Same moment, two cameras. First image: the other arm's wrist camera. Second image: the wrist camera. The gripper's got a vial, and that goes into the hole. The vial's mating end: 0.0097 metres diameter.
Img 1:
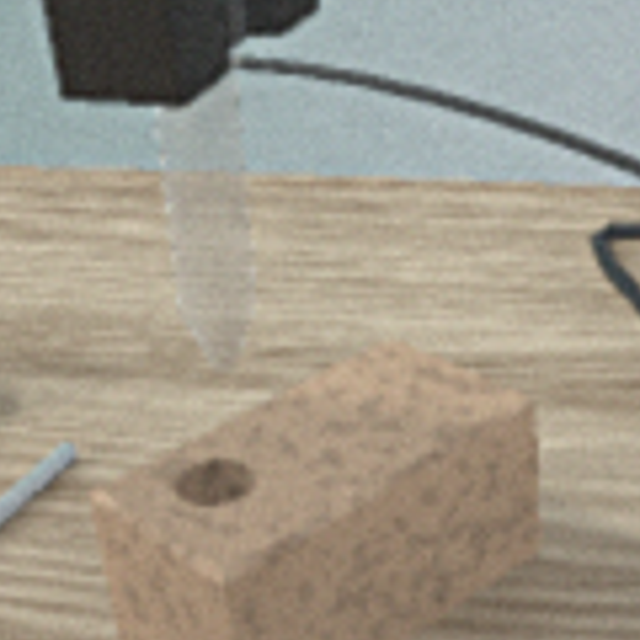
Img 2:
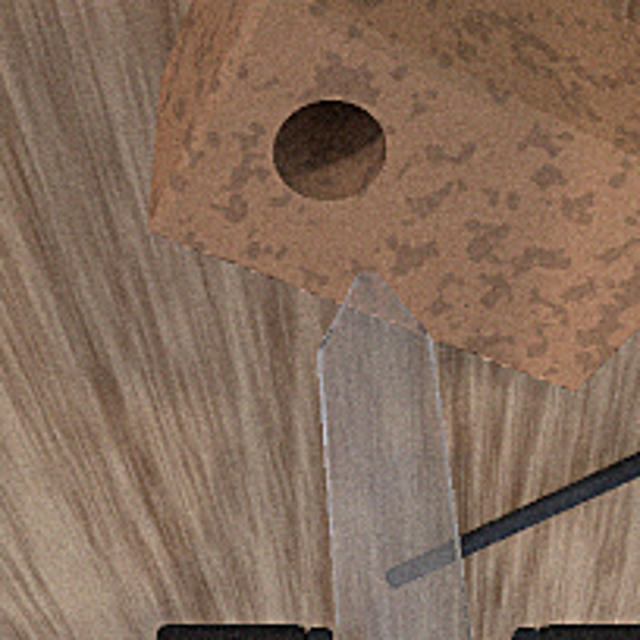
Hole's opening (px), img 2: x=329, y=152
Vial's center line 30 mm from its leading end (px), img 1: x=200, y=133
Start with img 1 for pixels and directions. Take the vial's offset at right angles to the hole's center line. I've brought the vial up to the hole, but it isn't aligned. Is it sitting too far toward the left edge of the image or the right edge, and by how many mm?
The right edge, 3 mm
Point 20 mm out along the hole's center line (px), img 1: x=194, y=341
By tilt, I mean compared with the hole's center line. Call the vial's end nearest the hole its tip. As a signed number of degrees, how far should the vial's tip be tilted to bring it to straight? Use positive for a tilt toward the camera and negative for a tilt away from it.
-2°
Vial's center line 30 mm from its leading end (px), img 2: x=396, y=564
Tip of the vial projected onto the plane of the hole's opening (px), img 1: x=239, y=471
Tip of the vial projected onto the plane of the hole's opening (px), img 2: x=361, y=170
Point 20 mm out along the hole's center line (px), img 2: x=334, y=307
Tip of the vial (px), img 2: x=367, y=282
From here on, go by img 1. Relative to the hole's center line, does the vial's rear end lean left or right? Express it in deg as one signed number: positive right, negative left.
1
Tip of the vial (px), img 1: x=225, y=368
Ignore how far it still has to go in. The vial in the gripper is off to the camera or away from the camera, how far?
Away from the camera, 2 mm.
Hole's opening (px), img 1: x=215, y=482
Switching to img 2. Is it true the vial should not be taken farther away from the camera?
Yes
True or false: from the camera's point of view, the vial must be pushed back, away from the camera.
False
